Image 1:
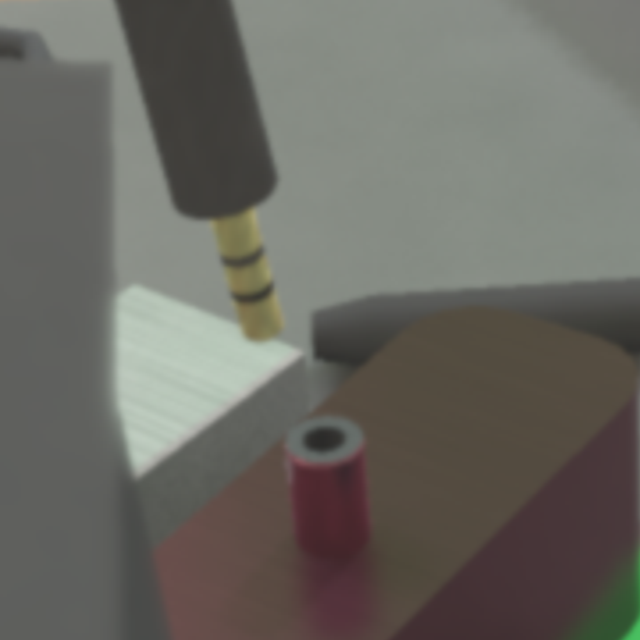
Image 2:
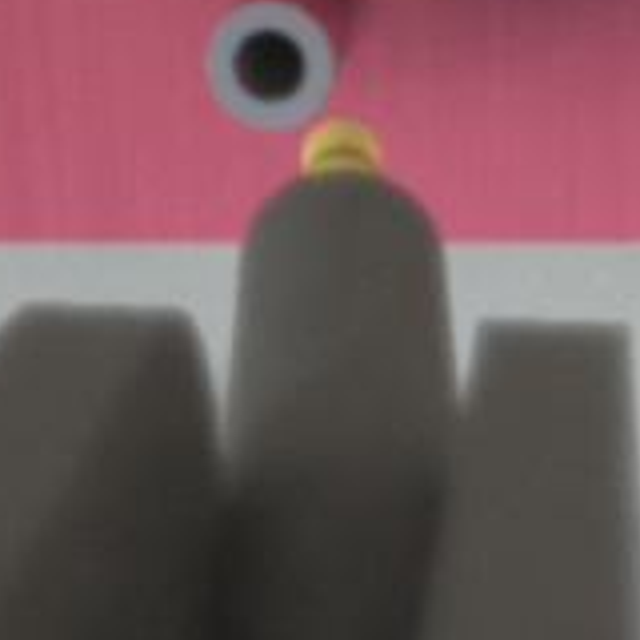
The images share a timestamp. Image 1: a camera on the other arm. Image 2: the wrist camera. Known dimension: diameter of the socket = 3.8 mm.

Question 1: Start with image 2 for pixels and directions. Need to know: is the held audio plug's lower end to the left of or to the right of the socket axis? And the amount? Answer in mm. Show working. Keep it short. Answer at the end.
Tip at [341, 153], socket at [269, 66]
Gap along the axis ≈ 13.2 mm
Pushed straight in, it lands at [366, 90]
Its miss has a component of 95.3 px right
Scale that way ≈ 19.65 px/mm
Offset = 95.3 / 19.65 = 4.8 mm
=> right, 4.8 mm
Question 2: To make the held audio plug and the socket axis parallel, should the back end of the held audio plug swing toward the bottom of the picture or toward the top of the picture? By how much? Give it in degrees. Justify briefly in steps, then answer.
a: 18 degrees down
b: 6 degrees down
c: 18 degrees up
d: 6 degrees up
Tip at [341, 153]
30 mm back along its center line: [344, 432]
If it were straight, that would be at [262, 358]
The difference has a component of 77.0 px toward the bottom of the picture
At about 26.6 px/mm, that's 77.0 / 26.6 = 2.9 mm
Its back end leans asin(2.9 / 30) = 6° that way, so its tip points toward the top of the picture
=> d
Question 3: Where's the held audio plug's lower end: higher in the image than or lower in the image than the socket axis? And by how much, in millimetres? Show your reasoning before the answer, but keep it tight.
Tip at [341, 153], socket at [269, 66]
Gap along the axis ≈ 13.2 mm
Pushed straight in, it lands at [366, 90]
Its miss has a component of 24.2 px toward the bottom of the picture
Scale that way ≈ 19.67 px/mm
Offset = 24.2 / 19.67 = 1.2 mm
=> lower, 1.2 mm
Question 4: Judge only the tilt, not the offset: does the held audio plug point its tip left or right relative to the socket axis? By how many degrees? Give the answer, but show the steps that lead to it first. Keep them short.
Tip at [341, 153]
30 mm back along its center line: [344, 432]
If it were straight, that would be at [262, 358]
The difference has a component of 77.0 px right
At about 27.89 px/mm, that's 77.0 / 27.89 = 2.8 mm
Its back end leans asin(2.8 / 30) = 5° that way, so its tip points left
=> left, 5 degrees
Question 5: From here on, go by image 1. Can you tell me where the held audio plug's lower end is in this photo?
[264, 333]
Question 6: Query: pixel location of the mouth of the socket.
[324, 439]
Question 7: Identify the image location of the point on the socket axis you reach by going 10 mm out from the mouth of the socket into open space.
[314, 340]
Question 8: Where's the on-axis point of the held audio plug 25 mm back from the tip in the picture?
[191, 68]
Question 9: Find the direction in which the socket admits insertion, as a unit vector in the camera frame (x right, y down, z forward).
[0.11, 0.83, 0.55]
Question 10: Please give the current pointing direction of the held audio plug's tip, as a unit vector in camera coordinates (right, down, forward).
[0.24, 0.80, 0.55]
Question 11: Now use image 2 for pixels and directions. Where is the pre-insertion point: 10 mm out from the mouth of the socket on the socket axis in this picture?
[244, 110]
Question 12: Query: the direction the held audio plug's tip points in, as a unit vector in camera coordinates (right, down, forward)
[-0.10, -0.47, 0.88]
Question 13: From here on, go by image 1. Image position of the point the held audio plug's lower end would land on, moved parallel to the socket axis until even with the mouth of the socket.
[278, 465]
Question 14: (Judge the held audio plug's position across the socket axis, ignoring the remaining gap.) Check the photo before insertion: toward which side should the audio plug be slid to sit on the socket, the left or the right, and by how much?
The right, 4.0 mm
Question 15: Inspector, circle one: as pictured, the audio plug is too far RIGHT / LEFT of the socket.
Left
